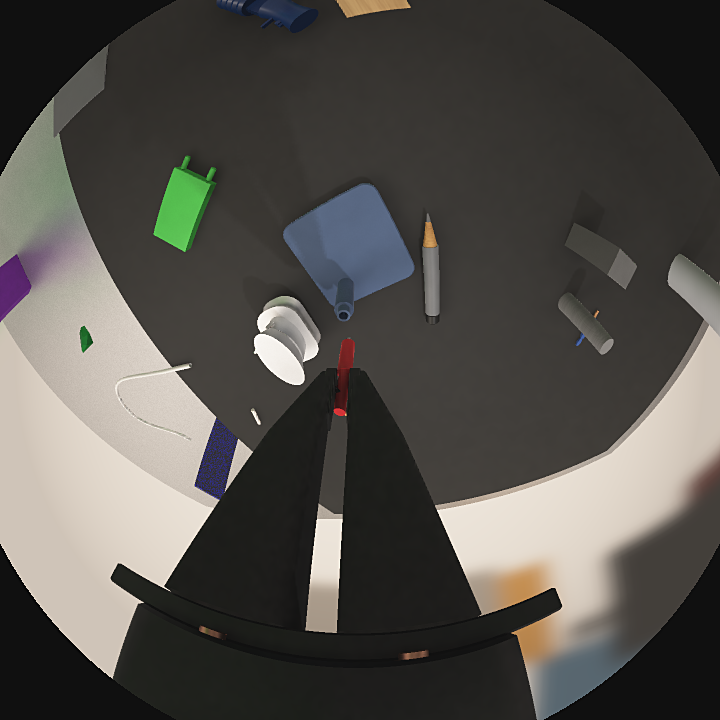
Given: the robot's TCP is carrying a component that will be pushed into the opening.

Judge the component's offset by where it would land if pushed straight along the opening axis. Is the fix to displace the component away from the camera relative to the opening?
No
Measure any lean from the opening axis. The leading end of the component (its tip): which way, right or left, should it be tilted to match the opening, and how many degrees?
Left, 3°
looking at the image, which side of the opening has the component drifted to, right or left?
right
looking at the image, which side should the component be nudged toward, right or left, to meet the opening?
left
